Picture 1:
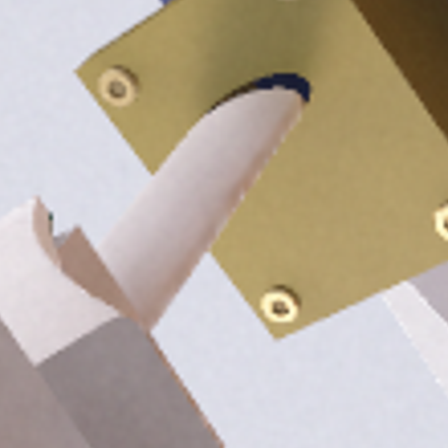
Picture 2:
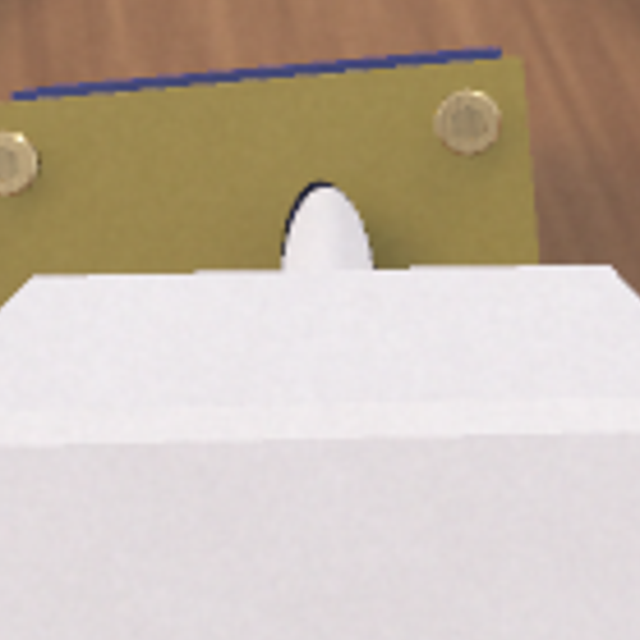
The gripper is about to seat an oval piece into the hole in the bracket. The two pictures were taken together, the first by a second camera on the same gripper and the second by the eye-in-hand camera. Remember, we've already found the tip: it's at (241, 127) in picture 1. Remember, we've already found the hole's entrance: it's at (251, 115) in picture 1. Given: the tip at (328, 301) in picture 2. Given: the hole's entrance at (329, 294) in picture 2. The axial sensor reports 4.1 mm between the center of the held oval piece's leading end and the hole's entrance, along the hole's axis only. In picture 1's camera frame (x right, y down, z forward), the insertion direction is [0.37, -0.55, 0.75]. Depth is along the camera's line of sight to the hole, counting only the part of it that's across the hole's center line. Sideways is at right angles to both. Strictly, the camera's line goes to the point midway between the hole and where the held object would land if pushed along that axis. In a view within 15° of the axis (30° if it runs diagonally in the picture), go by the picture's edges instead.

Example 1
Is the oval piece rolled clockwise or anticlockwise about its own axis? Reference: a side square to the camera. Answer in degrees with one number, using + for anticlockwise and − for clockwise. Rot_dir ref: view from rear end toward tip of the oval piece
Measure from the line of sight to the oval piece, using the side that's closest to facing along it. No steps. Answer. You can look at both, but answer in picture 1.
-24
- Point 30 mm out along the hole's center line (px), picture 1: (180, 213)
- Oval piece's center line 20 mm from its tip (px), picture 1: (197, 186)
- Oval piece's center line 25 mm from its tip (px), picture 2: (328, 360)
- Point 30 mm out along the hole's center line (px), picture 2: (318, 352)
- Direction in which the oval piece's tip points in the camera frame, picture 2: [-0.02, -0.13, 0.99]
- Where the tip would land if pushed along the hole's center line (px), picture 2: (329, 294)
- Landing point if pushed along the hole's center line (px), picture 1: (250, 114)
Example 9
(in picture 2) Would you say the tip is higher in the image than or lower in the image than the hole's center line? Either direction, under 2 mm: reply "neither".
neither
